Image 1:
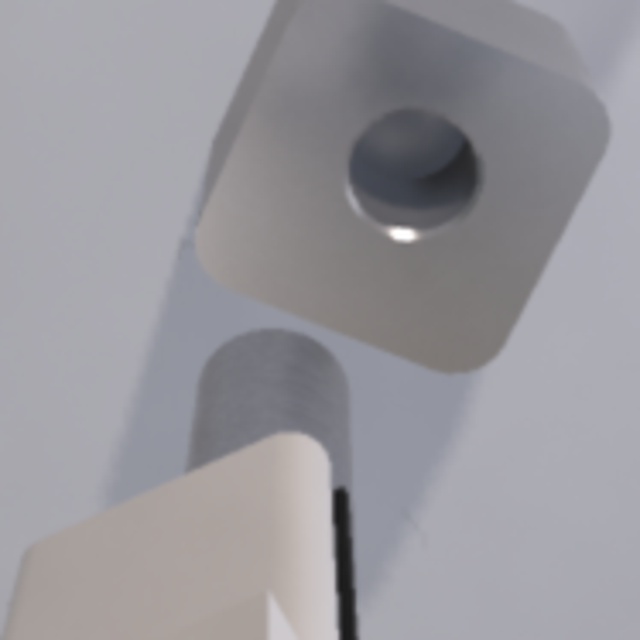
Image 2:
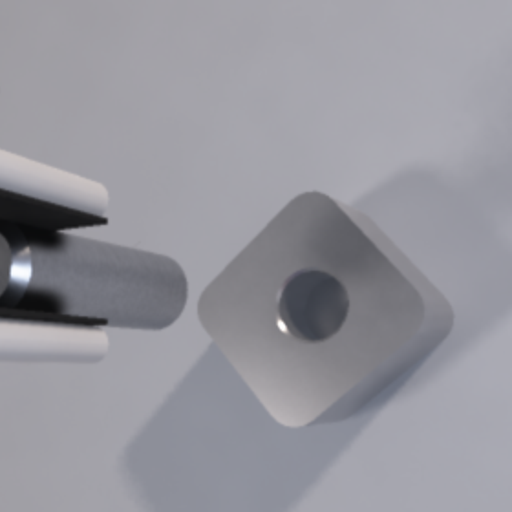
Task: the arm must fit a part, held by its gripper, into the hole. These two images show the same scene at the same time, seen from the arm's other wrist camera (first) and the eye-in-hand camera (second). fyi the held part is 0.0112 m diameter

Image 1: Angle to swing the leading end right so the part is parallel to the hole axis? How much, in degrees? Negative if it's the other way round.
0.0
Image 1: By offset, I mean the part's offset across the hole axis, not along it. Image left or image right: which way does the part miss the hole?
Image left
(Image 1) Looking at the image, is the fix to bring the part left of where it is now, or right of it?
The fix is to bring it right.
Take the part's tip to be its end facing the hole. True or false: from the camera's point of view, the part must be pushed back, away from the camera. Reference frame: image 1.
False
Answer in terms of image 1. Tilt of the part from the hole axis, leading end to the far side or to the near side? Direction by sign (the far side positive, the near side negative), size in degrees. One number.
0.0
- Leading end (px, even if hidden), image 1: [273, 387]
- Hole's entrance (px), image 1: [413, 174]
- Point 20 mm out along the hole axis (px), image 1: [428, 281]
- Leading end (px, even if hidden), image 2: [159, 293]
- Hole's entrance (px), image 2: [310, 305]
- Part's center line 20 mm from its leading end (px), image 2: [78, 280]
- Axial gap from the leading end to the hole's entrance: 26.8 mm
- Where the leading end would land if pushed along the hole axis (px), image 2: [240, 305]
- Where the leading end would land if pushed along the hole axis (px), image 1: [283, 225]
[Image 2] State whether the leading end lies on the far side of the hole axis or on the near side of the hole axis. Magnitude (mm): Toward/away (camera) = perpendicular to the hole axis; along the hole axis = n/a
12.6 mm to the far side
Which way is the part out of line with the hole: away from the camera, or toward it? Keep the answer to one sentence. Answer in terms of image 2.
It is out of line away from the camera.
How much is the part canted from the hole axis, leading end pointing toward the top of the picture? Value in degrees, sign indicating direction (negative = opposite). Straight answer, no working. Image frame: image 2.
0.0
